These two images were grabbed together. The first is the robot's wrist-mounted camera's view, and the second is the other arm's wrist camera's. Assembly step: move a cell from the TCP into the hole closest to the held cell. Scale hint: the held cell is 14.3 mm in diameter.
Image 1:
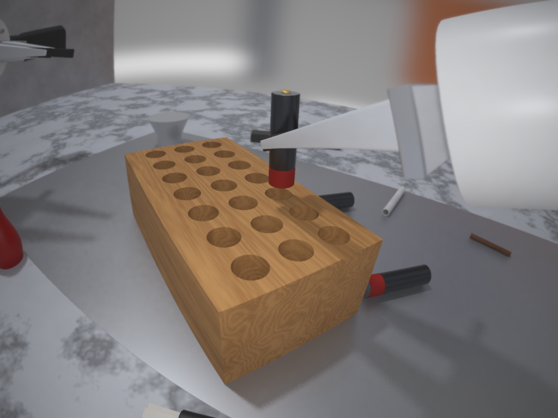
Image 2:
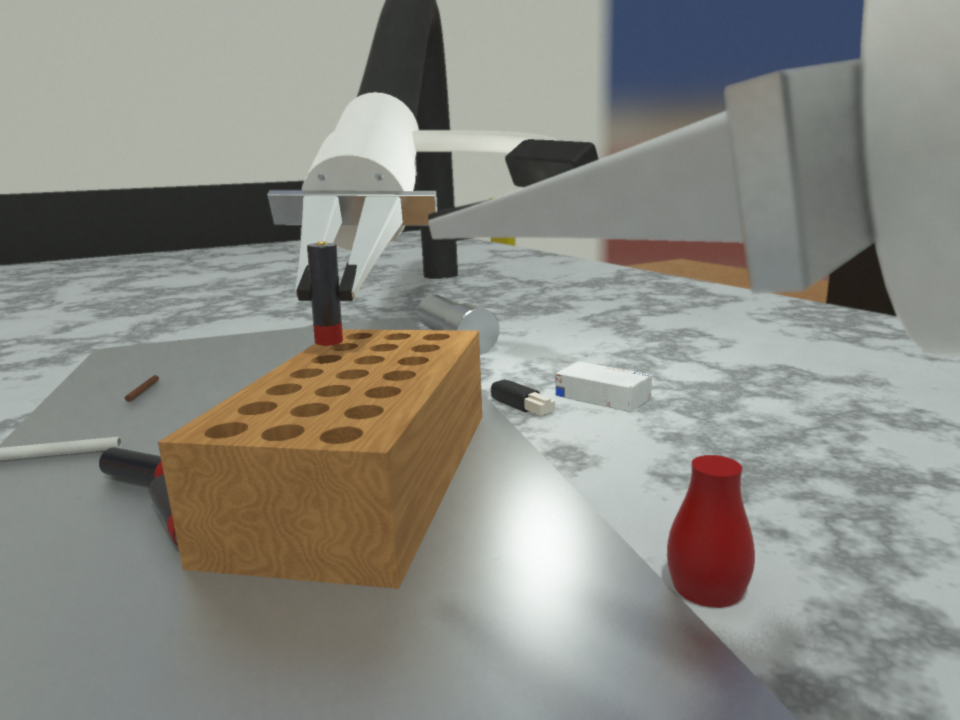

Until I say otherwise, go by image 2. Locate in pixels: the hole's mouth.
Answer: (326, 359)

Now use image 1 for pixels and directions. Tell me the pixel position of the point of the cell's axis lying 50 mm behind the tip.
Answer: (285, 92)

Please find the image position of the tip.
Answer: (281, 183)

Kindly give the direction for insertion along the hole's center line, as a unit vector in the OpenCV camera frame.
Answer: [-0.09, 0.86, 0.50]

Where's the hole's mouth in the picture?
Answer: (278, 193)

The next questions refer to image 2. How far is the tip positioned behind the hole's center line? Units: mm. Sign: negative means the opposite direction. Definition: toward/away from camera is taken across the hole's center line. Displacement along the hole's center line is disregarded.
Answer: 2.2

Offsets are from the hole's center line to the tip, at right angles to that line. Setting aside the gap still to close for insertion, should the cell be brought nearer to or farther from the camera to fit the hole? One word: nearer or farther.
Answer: nearer

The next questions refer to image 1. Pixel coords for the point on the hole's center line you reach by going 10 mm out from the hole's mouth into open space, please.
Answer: (280, 177)

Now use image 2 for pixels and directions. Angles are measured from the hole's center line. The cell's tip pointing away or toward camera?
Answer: away

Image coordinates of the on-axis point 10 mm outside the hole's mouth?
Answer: (324, 340)

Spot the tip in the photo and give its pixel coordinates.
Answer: (328, 342)

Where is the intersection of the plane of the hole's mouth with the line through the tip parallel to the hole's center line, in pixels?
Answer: (330, 357)

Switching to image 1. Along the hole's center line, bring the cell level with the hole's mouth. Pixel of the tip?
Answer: (280, 196)

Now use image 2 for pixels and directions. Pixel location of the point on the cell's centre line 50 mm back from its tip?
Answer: (321, 244)

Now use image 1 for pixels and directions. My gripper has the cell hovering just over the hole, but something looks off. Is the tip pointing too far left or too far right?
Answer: Too far right.
